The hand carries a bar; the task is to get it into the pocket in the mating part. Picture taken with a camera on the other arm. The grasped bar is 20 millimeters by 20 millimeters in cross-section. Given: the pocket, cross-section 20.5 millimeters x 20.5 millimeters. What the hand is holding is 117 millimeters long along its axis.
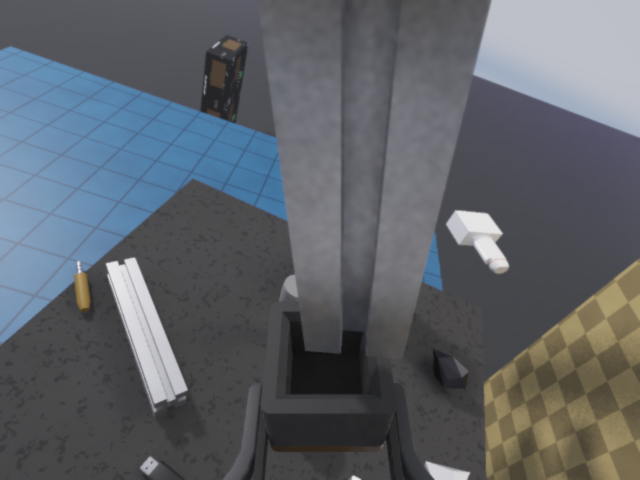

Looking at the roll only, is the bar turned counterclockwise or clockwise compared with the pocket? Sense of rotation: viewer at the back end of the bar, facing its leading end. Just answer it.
Clockwise

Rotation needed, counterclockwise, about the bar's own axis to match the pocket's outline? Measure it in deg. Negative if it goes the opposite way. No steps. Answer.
7

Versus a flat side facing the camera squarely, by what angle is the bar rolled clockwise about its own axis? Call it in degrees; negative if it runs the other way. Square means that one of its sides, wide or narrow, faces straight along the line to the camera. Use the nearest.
0

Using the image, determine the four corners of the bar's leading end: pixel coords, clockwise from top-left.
(316, 275), (399, 281), (402, 359), (305, 350)

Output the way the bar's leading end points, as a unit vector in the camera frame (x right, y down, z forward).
[0.04, 0.68, 0.73]

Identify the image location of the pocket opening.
(327, 351)

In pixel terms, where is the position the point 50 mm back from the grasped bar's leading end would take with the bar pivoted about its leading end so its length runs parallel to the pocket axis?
(381, 93)

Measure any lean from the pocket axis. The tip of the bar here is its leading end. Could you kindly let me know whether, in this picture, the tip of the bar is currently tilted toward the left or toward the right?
The tip is tilted toward the right.

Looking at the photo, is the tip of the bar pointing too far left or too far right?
It's pointing too far right.

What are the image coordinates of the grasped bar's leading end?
(355, 313)

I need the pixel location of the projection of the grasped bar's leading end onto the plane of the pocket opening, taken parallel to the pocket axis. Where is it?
(351, 351)

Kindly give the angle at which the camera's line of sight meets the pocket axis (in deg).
30 deg

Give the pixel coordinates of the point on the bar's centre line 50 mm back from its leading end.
(366, 100)

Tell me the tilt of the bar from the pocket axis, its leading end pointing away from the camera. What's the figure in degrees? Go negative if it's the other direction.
3

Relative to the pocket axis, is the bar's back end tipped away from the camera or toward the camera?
Toward

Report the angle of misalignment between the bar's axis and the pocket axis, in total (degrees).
3 deg

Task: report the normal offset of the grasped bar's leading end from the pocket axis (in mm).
6.0 mm
